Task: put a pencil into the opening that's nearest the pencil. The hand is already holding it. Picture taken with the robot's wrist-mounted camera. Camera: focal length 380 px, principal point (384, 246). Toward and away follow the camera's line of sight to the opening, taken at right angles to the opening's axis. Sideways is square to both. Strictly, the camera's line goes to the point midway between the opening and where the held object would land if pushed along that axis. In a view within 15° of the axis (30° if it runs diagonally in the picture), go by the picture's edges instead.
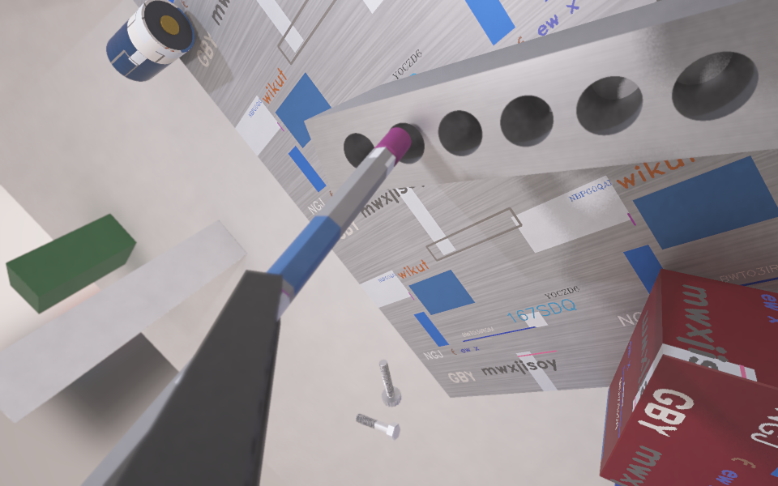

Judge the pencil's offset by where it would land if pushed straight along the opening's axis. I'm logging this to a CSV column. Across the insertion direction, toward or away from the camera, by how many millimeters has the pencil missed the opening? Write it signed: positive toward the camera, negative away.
4
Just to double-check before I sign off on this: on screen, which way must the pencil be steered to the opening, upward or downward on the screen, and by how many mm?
Downward, 3 mm
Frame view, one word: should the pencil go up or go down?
down
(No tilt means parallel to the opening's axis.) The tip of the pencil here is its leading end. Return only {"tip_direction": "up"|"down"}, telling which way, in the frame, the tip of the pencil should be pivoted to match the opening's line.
{"tip_direction": "down"}
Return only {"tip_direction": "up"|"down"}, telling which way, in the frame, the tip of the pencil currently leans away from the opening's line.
{"tip_direction": "up"}
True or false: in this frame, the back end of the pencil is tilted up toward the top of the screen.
False
